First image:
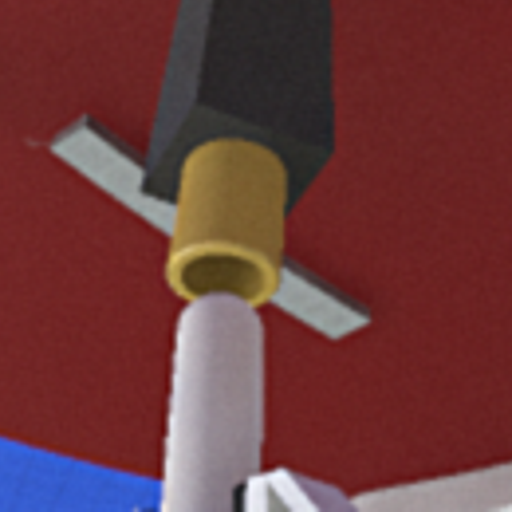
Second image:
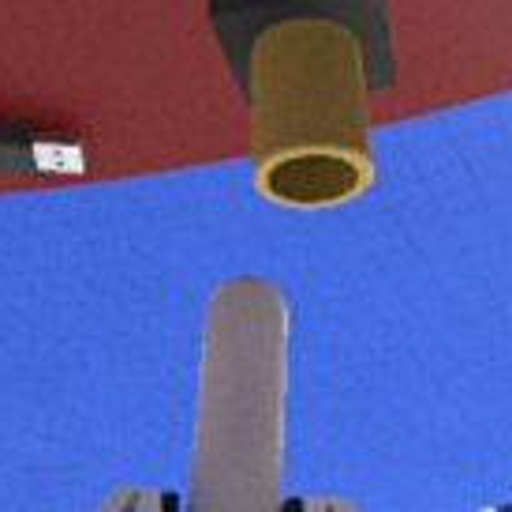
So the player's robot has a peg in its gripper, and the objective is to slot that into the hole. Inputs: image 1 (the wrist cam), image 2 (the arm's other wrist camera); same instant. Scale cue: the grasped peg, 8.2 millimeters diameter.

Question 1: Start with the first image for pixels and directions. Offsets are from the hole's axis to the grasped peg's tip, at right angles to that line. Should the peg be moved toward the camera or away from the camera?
away from the camera
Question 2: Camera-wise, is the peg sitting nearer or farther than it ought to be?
nearer
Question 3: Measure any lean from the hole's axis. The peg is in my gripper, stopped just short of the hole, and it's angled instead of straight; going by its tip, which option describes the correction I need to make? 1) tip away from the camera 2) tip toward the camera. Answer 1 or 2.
2
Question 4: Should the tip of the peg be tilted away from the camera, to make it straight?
No
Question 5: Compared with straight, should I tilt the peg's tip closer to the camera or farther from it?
Closer to the camera.
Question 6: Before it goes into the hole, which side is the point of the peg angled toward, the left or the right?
It's angled toward the left.
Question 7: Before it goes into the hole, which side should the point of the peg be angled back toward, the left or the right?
It should be angled back toward the right.
